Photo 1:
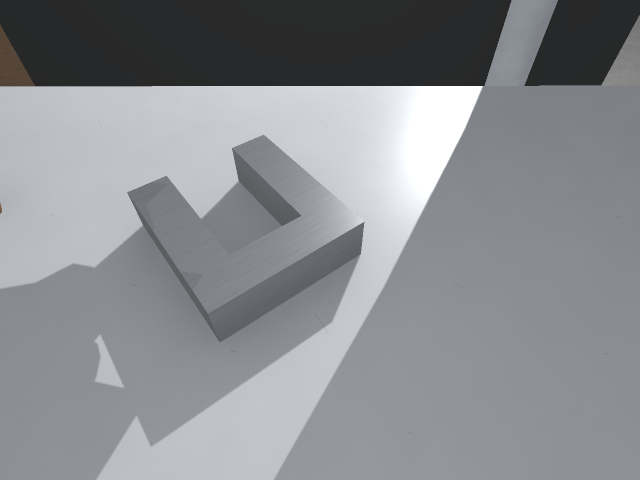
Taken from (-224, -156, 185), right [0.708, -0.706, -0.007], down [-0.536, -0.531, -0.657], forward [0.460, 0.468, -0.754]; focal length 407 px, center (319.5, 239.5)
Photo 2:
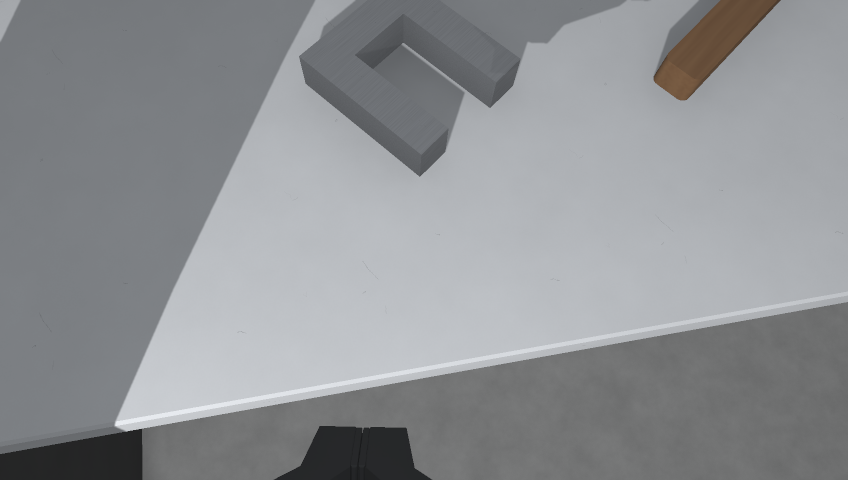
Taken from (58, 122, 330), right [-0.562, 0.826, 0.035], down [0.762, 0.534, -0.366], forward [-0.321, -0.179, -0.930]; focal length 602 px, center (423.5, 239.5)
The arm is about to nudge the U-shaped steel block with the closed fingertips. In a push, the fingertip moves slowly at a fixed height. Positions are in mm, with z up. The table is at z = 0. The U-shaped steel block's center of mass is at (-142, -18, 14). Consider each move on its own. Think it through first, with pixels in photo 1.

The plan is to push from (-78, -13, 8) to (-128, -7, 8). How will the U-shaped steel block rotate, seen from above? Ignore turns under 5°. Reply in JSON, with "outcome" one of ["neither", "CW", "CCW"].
Center of mass: (251, 230)
Path: (325, 181) to (259, 215)
Looking along the push, its line passes 13 mm right of the center of mass.
Pushing on the right turns it counterclockwise.
Answer: {"outcome": "CCW"}

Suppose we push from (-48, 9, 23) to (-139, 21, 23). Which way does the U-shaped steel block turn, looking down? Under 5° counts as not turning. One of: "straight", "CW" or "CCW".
Center of mass: (251, 230)
Path: (333, 129) to (213, 183)
Looking along the push, its line passes 38 mm right of the center of mass.
Pushing on the right turns it counterclockwise.
Answer: CCW

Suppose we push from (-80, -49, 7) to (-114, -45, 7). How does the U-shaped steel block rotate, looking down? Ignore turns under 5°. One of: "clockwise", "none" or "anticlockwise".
Center of mass: (251, 230)
Path: (364, 211) to (319, 237)
Looking along the push, its line passes 23 mm left of the center of mass.
Pushing on the left turns it clockwise.
Answer: clockwise
